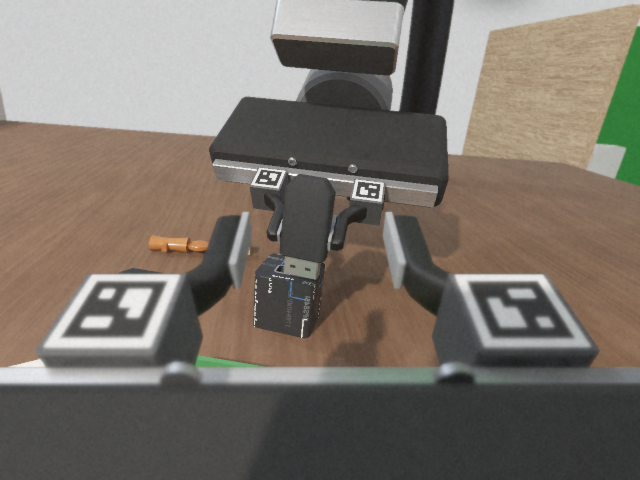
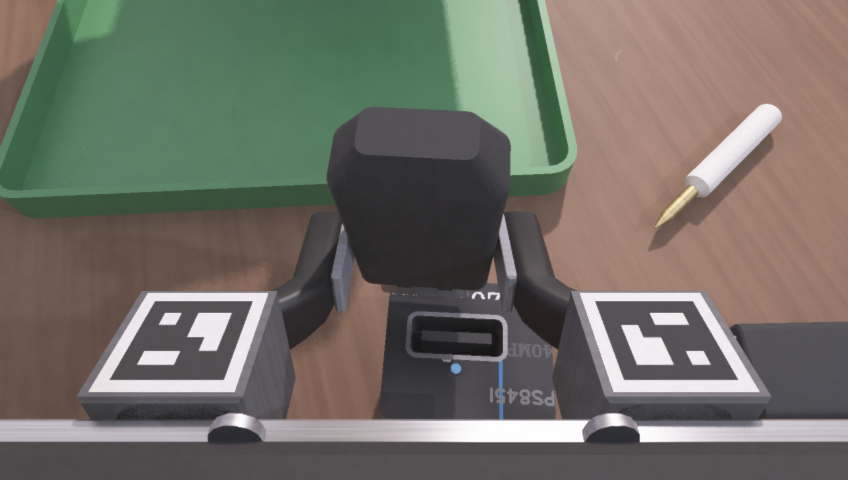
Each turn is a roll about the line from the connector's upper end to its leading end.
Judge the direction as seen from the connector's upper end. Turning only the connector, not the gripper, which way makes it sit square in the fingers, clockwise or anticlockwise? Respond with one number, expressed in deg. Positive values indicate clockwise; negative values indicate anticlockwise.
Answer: -5
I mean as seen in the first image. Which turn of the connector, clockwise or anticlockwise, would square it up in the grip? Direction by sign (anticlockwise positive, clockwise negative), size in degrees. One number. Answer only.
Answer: 5
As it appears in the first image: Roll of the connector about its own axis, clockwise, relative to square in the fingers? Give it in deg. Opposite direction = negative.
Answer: 5
